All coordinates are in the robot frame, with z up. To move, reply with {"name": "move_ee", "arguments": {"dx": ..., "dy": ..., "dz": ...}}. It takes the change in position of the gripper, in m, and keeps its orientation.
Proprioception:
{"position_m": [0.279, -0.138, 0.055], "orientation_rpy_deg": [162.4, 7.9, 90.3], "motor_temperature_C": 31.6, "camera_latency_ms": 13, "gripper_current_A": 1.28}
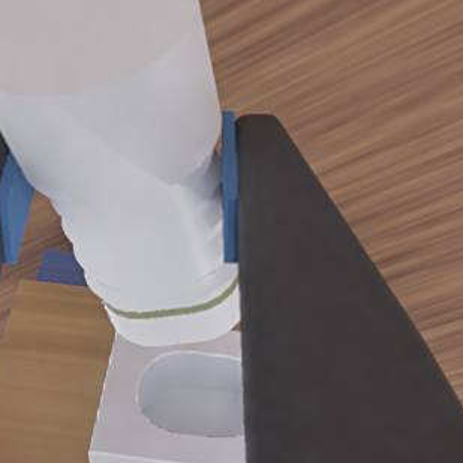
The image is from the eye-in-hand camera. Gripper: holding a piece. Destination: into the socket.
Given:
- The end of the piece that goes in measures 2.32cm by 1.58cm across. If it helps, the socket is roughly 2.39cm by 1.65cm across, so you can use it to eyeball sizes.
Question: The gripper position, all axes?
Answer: [0.279, -0.138, 0.055]
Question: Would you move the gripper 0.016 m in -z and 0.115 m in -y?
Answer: {"name": "move_ee", "arguments": {"dx": 0.000, "dy": -0.115, "dz": -0.016}}
